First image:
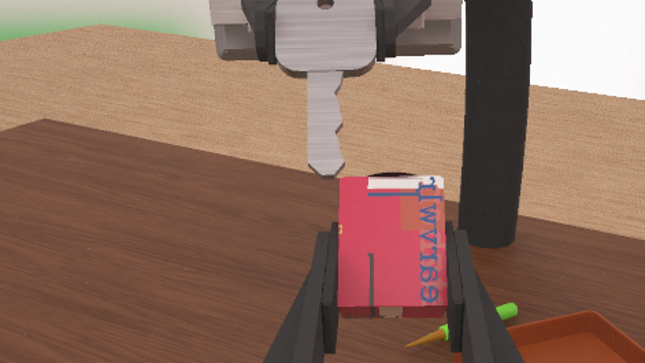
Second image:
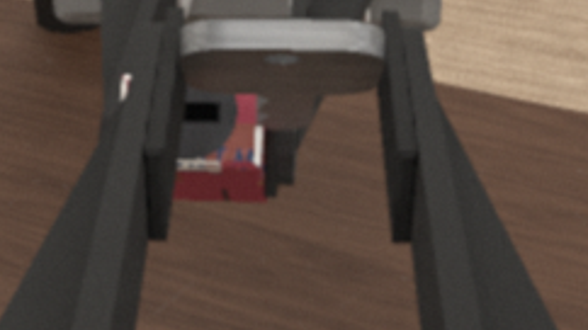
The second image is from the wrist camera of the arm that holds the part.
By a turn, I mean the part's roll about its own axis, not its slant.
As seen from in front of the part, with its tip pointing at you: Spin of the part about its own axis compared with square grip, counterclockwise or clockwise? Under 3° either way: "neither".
neither
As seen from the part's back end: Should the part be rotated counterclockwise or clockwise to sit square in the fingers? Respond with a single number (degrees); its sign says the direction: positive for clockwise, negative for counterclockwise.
0
